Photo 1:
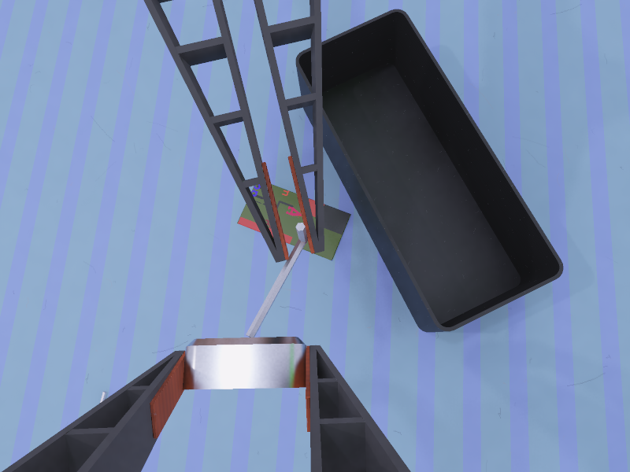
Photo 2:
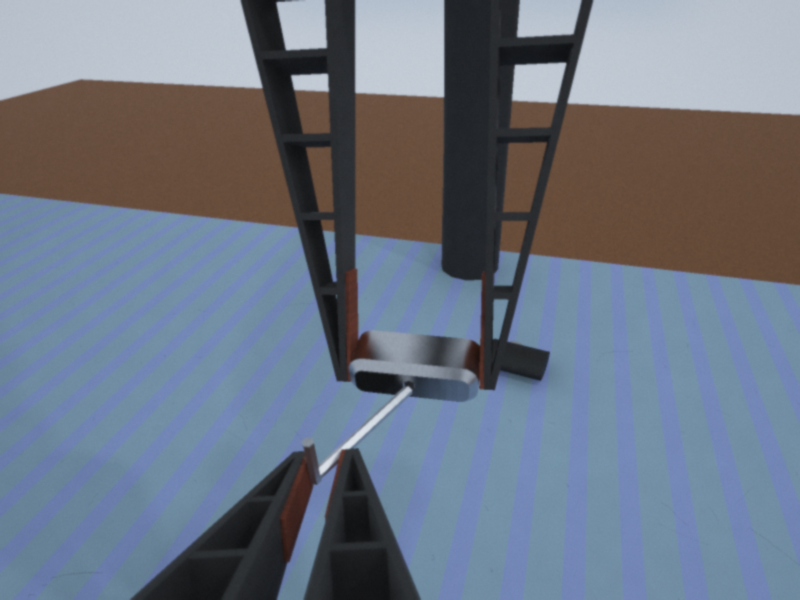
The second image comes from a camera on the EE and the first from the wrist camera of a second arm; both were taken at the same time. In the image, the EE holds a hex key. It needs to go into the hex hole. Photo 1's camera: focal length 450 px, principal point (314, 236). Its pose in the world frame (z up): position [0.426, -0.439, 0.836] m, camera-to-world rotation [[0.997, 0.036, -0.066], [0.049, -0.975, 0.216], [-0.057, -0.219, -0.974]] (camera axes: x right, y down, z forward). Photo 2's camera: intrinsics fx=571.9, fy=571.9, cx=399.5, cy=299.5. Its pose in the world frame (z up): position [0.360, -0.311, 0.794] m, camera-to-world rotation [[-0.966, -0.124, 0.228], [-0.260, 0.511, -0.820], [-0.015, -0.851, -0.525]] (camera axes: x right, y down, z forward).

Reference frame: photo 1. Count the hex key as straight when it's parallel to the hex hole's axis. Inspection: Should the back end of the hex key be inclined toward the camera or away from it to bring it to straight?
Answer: The back end should be inclined 7° away from the camera.
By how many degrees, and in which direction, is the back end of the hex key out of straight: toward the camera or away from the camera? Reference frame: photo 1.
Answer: 7°, toward the camera
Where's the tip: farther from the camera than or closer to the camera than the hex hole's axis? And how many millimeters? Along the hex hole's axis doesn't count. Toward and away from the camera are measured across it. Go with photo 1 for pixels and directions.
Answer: Farther, 1 mm
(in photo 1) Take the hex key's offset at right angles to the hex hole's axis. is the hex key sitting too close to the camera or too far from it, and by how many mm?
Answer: too far from the camera, 1 mm
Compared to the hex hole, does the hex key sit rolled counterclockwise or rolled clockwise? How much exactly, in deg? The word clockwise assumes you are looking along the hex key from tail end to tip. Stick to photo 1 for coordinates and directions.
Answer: Can't tell exactly from this view: somewhere between 25° clockwise and 5° counterclockwise. I'd look again from closer, or from another side.
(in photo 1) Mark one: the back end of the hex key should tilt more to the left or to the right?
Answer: left
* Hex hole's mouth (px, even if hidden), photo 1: (248, 338)
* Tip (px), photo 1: (249, 337)
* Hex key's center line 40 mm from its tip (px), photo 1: (304, 237)
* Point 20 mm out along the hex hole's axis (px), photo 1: (250, 281)
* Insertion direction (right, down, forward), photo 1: [0.02, 0.95, -0.32]
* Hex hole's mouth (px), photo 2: (408, 385)
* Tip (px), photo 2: (408, 389)
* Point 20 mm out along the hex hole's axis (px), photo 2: (396, 437)
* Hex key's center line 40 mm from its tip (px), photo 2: (313, 477)
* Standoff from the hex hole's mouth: 1 mm
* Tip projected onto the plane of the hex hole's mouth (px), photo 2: (409, 388)
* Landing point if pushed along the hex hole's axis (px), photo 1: (249, 339)
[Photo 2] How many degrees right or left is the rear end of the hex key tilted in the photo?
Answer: 28° left.
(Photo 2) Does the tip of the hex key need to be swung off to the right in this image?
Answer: No.
